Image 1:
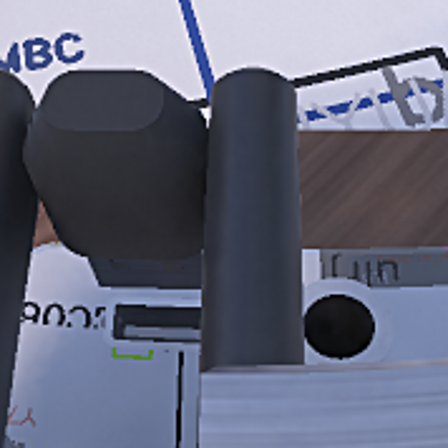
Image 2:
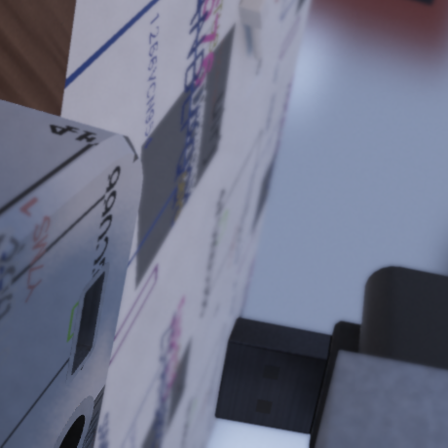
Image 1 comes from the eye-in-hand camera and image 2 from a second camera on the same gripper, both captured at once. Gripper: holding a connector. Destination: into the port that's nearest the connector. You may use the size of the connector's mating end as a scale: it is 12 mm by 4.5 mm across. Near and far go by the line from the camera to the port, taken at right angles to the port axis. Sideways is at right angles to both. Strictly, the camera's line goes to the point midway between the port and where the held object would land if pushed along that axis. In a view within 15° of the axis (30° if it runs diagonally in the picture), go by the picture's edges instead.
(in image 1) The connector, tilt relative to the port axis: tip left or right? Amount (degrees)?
3.0° right
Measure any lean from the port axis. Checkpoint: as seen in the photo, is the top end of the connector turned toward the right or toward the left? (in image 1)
left
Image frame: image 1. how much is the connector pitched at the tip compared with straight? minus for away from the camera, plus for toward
+2.9°
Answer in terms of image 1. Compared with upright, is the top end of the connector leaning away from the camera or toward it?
away
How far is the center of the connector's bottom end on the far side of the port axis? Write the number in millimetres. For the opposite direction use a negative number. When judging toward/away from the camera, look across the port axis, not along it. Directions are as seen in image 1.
-0.6
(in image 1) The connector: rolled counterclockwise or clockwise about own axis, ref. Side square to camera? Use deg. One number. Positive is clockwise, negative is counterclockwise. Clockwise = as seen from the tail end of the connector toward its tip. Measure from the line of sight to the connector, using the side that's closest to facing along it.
19.5
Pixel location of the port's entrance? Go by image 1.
(163, 324)
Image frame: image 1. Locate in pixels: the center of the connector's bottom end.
(155, 271)
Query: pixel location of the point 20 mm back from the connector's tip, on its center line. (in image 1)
(124, 172)
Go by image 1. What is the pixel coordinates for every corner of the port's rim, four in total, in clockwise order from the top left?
(114, 303), (214, 307), (214, 344), (111, 339)
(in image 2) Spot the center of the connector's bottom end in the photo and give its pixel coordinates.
(225, 366)
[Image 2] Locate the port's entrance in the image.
(87, 322)
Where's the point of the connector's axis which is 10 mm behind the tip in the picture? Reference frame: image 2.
(305, 381)
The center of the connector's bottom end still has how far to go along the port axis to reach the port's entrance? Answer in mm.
17.4 mm
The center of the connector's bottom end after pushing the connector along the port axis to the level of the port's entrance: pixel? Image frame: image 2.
(85, 329)
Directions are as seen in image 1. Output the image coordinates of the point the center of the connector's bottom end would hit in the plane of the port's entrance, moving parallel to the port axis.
(167, 328)
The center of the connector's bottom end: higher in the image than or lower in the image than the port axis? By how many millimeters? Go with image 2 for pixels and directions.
0.8 mm lower
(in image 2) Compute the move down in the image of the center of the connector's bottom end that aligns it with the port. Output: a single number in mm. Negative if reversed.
-0.8
